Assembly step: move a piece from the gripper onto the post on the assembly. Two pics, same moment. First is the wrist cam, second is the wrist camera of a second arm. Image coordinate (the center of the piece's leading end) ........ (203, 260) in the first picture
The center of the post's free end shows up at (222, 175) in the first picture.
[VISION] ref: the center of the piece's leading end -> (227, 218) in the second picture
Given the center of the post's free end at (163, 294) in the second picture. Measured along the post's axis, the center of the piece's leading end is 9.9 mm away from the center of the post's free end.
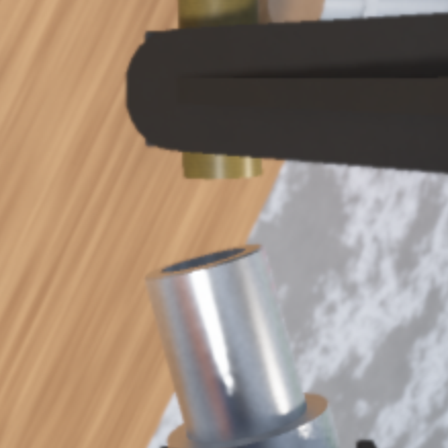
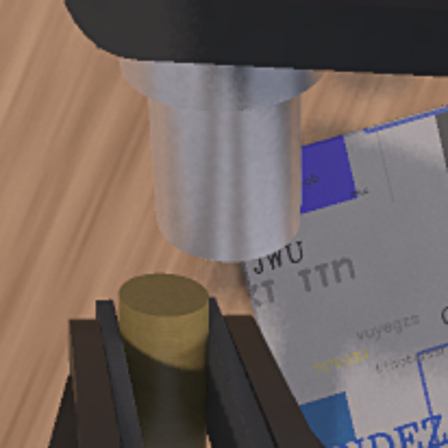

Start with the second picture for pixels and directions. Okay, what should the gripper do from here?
Swing the piece's back end 3° right and 13° away from the camera, pivoting on its leading end. Move the piece 7 mm left. Then guide it straight on.
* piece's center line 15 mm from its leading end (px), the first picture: (234, 376)
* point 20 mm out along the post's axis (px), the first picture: (226, 328)
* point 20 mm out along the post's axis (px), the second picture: (164, 130)
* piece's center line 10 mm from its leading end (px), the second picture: (225, 143)
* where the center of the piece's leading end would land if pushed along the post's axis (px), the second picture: (225, 298)
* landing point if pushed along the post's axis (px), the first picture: (200, 180)
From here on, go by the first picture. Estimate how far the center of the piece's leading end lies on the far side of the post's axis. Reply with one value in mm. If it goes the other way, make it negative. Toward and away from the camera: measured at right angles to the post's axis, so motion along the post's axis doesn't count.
-6
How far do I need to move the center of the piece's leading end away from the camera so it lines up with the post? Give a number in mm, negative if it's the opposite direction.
6
